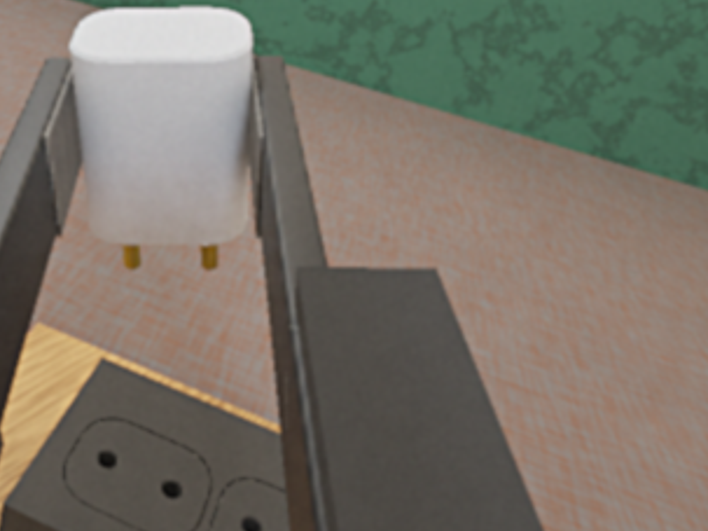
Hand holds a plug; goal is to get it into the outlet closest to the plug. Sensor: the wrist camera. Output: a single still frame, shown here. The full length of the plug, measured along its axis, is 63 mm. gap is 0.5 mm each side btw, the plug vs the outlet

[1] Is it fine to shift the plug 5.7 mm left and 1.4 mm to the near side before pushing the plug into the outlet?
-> Not yet. That move goes the wrong way. Tilt the plug's back end 12° right and 12° to the far side, pivoting on its tip. Twist it 17° clockwise, as seen from its back end. Move the plug 5.7 mm right and 1.4 mm to the near side. Then push it straight in.
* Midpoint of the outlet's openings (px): (139, 473)
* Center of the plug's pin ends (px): (170, 265)
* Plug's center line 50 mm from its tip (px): (163, 86)
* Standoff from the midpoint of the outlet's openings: 64.1 mm
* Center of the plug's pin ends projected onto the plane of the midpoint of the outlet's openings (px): (120, 463)
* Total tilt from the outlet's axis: 17°
